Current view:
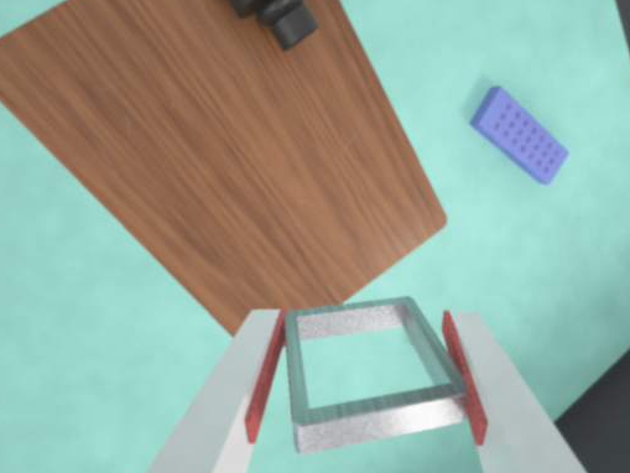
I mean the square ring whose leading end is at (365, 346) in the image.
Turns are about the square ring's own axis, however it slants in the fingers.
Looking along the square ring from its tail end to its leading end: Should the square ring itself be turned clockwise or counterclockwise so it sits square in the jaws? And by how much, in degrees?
13 degrees counterclockwise
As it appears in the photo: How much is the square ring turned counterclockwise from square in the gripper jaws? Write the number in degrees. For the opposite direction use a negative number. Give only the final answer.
13
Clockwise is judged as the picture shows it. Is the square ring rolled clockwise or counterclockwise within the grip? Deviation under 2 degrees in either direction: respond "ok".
counterclockwise
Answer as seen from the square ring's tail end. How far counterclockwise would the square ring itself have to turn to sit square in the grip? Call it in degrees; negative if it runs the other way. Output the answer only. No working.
13
